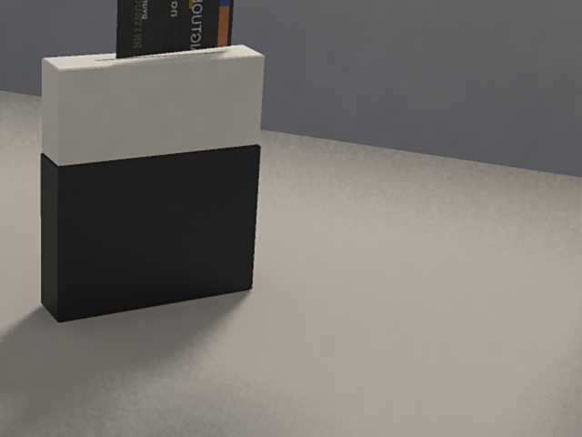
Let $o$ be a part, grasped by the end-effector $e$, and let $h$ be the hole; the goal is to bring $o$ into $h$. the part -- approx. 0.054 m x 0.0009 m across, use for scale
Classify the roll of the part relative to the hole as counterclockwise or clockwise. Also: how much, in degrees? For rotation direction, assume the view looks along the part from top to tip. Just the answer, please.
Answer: Counterclockwise, 10°
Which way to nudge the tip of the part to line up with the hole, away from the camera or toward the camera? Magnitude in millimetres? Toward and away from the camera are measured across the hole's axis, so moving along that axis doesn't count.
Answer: Toward, 1.0 mm
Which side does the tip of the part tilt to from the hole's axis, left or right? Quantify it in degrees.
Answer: Left, 1°
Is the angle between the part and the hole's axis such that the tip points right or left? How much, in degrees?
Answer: Left, 1°
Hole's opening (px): (161, 56)
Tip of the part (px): (175, 52)
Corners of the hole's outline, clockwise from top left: (96, 59), (220, 51), (222, 52), (98, 60)
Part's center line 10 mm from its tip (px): (176, 26)
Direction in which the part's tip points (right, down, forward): [-0.08, 0.93, 0.36]
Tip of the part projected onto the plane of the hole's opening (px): (175, 56)
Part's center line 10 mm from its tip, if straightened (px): (176, 26)
